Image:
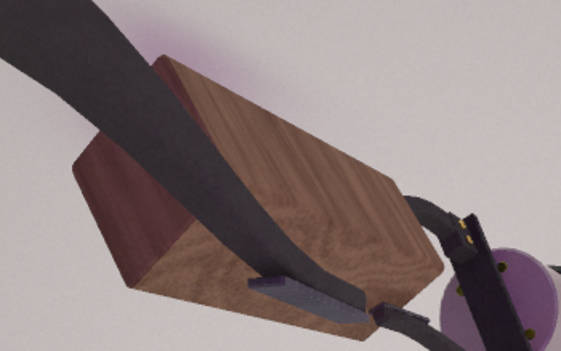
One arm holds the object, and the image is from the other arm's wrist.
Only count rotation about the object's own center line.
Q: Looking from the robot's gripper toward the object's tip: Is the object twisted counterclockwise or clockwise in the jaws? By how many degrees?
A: 9.5° clockwise
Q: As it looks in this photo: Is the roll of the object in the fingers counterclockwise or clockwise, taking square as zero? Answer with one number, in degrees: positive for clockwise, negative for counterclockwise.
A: -9.5
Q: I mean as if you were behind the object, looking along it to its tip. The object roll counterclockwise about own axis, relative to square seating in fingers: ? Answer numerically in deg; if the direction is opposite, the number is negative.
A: -9.5
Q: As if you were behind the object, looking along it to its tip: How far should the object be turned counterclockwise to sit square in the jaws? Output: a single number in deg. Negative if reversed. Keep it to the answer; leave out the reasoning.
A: 9.5
